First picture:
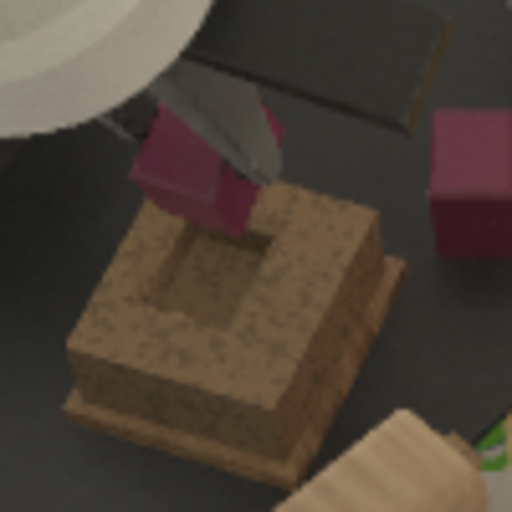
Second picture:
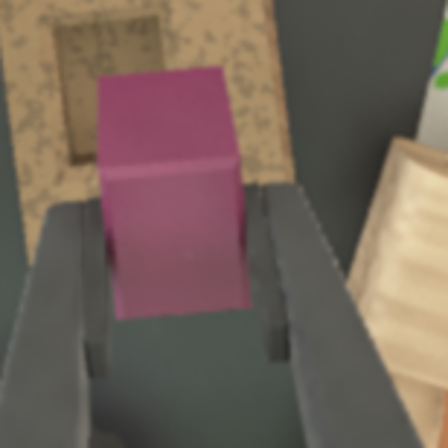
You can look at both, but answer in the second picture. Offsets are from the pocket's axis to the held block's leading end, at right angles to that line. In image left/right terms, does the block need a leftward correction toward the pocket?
Yes
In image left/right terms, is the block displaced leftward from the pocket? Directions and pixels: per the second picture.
No
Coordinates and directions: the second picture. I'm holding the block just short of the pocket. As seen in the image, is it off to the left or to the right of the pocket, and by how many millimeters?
To the right, 8.5 mm
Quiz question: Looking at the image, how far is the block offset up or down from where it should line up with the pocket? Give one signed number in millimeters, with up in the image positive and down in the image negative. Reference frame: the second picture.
+0.7 mm
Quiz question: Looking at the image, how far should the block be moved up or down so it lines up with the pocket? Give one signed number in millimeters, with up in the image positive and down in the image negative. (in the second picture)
-0.7 mm
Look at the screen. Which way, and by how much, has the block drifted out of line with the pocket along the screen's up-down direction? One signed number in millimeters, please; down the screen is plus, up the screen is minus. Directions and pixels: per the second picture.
-0.7 mm
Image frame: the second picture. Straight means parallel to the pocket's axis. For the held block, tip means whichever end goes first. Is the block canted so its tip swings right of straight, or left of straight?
Left
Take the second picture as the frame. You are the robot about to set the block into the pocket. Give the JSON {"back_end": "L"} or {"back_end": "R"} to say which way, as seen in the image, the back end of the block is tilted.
{"back_end": "R"}
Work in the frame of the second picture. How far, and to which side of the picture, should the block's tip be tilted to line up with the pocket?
3° to the right
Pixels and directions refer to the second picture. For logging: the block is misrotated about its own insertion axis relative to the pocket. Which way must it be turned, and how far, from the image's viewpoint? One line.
counterclockwise 2 degrees
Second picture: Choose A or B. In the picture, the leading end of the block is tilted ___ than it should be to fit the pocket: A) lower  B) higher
B
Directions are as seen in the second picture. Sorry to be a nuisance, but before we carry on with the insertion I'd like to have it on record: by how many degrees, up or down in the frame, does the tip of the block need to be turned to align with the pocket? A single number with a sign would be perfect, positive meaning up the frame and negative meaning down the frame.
-20°
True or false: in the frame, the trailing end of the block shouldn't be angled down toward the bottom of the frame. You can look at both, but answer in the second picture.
True
